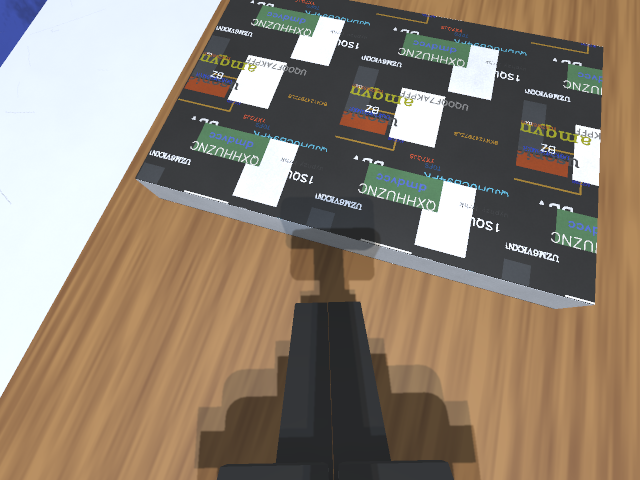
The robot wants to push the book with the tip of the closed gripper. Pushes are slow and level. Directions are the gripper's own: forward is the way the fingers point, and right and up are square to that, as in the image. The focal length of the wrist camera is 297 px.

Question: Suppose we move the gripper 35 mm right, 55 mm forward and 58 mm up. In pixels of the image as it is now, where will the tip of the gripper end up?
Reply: (392, 155)

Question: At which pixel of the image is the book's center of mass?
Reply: (377, 124)

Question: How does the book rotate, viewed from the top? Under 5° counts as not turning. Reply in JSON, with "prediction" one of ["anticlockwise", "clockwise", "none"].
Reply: {"prediction": "anticlockwise"}

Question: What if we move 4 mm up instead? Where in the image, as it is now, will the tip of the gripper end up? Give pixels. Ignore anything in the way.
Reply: (328, 314)

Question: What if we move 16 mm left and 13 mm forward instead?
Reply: (294, 302)

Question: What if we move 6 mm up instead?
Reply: (327, 310)

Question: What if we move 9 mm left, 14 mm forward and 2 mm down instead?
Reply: (309, 304)
